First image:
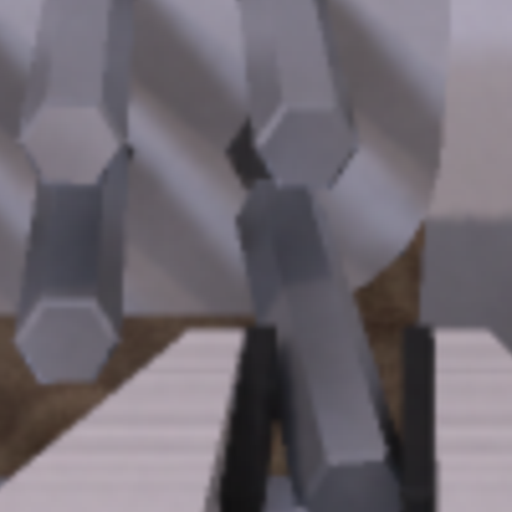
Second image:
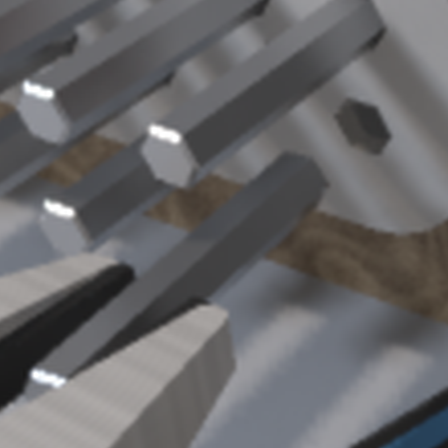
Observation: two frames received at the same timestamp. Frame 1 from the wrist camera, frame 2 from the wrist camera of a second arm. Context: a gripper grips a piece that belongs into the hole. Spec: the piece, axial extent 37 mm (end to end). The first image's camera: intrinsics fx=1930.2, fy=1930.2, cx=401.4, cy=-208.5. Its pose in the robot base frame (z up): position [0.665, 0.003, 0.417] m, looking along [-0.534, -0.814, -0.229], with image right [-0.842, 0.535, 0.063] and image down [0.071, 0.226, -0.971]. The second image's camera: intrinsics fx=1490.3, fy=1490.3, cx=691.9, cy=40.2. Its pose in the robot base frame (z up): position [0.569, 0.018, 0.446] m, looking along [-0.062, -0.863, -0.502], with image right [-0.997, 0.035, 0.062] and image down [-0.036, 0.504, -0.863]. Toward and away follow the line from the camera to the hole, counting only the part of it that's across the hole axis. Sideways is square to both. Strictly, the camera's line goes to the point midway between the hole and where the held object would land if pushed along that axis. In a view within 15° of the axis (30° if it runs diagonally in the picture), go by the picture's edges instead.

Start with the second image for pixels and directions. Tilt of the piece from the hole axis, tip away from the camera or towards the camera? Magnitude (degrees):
away, 3°
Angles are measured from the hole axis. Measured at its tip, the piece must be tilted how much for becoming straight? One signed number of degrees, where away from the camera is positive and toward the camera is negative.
-3°
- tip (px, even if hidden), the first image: (280, 213)
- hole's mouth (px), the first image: (272, 153)
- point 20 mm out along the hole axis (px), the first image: (287, 274)
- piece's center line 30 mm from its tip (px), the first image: (338, 431)
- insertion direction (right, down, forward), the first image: [-0.12, -0.23, 0.96]
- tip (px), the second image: (304, 176)
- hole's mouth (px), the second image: (363, 126)
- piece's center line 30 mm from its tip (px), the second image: (110, 351)
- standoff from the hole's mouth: 10.7 mm
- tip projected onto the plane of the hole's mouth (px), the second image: (363, 126)
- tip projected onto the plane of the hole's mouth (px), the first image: (272, 152)
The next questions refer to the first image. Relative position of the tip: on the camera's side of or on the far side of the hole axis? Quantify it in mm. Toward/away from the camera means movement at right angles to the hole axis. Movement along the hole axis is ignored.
camera's side, 0.1 mm
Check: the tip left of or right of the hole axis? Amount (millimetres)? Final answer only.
0.0 mm
